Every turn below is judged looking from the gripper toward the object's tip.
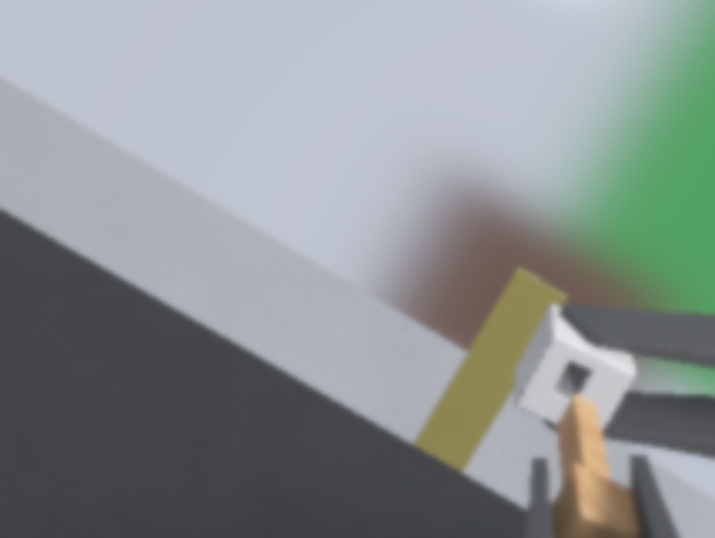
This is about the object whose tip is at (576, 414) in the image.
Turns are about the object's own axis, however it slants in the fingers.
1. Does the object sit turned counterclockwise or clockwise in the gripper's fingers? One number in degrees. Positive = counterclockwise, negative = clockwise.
-29
